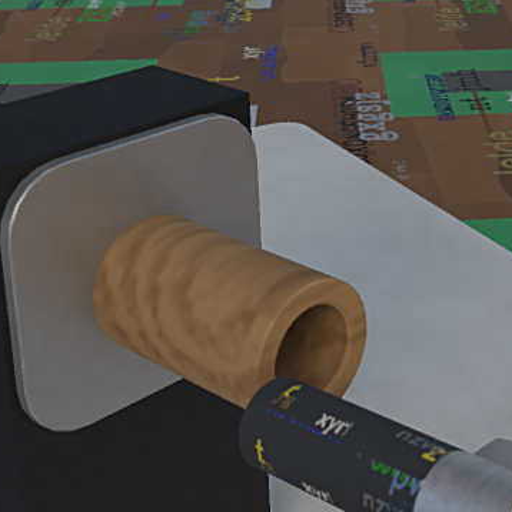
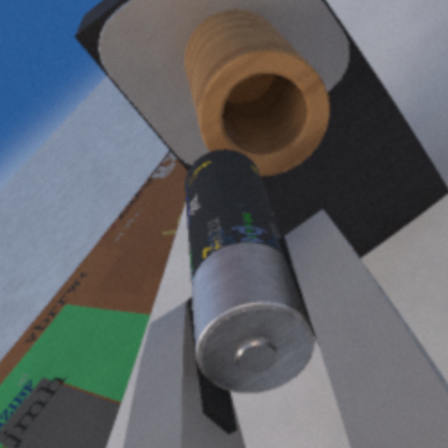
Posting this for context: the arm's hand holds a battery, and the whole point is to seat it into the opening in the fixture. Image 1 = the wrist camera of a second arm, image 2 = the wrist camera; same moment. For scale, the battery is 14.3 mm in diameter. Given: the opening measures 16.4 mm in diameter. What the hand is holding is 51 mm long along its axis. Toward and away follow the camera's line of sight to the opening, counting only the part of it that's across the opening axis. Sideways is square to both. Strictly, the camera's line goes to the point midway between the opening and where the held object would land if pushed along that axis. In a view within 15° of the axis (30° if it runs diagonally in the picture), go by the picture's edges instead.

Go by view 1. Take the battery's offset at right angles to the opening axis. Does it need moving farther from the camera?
Yes.
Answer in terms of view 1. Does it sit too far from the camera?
No.
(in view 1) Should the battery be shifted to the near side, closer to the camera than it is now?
No
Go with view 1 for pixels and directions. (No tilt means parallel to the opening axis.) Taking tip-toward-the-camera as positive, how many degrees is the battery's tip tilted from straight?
-2 degrees
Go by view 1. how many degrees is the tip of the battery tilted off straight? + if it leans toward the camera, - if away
-2°
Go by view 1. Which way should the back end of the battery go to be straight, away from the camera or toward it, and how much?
Away from the camera, 2 degrees.
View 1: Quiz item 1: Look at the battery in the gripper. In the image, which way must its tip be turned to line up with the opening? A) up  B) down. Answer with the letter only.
A
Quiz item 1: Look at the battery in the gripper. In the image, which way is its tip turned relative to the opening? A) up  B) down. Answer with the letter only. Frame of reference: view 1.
B
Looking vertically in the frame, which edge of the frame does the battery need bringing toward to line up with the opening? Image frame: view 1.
The top edge
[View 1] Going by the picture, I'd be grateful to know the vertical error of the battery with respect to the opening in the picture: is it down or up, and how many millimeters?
Down, 12.1 mm
